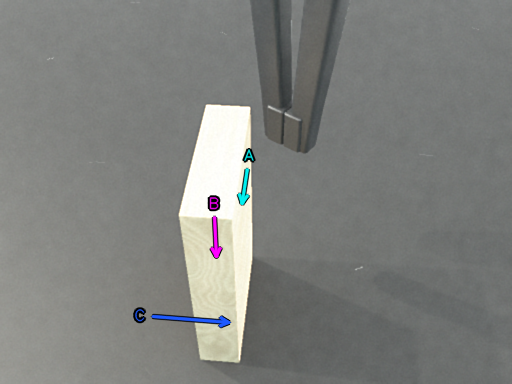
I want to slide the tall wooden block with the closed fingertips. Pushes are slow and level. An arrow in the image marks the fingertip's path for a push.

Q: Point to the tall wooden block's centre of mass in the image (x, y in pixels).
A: (223, 240)
